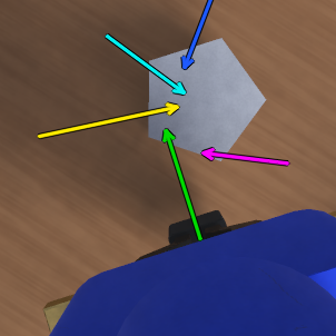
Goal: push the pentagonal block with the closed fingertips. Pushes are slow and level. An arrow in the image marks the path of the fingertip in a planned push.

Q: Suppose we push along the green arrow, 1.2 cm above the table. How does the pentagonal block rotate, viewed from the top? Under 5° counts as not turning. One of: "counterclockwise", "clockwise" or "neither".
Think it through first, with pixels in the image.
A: The push goes from (200, 238) to (166, 130).
In the image, it goes mostly up.
The center of mass is at (199, 101).
The push's line passes left of the center of mass.
Pushing up, left of the center of mass, turns it clockwise.
Answer: clockwise
